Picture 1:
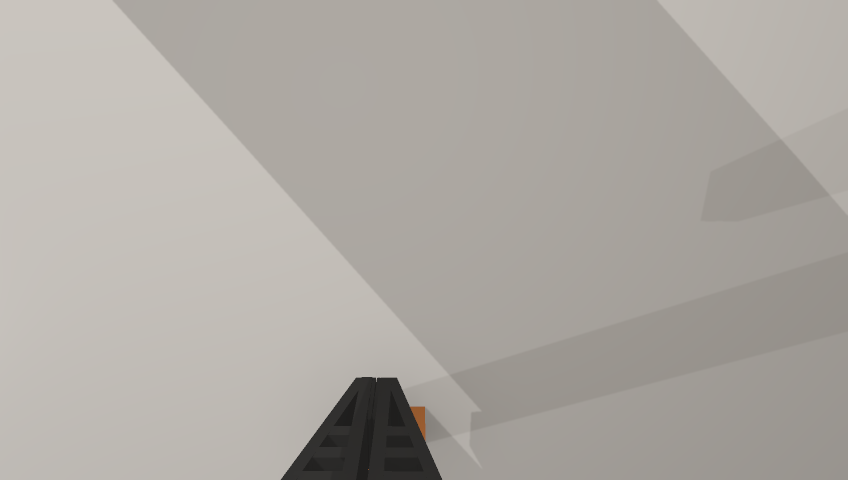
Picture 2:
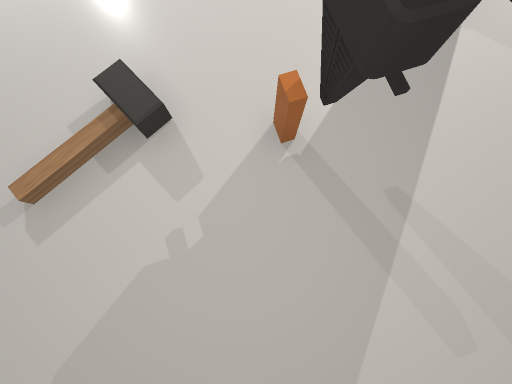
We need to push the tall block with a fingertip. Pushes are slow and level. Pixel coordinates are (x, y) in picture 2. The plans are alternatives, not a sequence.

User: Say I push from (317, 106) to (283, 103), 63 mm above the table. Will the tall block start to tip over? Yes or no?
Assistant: Yes

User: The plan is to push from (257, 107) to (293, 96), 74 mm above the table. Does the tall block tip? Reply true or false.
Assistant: true
